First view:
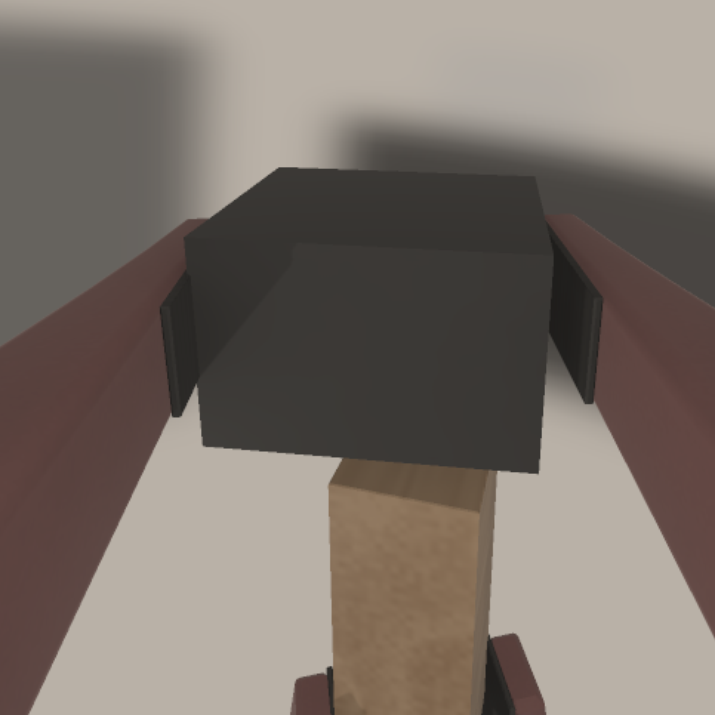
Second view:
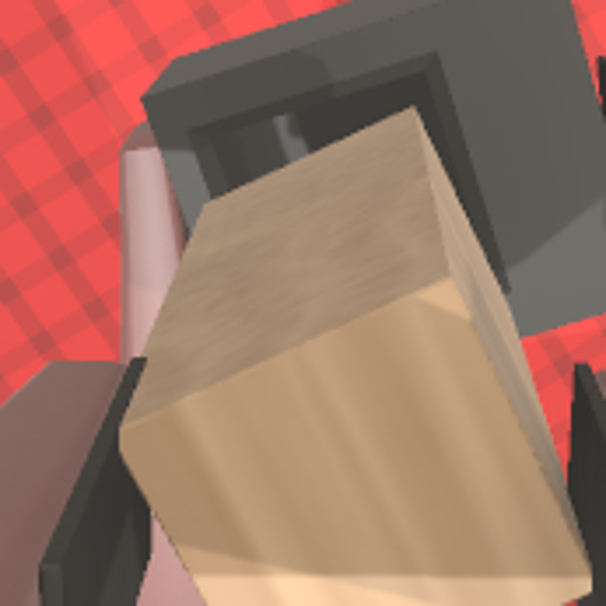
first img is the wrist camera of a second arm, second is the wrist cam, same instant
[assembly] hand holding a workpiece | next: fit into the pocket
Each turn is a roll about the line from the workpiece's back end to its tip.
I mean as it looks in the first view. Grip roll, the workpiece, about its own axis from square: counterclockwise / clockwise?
Clockwise

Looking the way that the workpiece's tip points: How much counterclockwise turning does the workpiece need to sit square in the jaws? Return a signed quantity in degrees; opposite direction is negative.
-27

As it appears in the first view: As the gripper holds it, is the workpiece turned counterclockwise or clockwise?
Clockwise
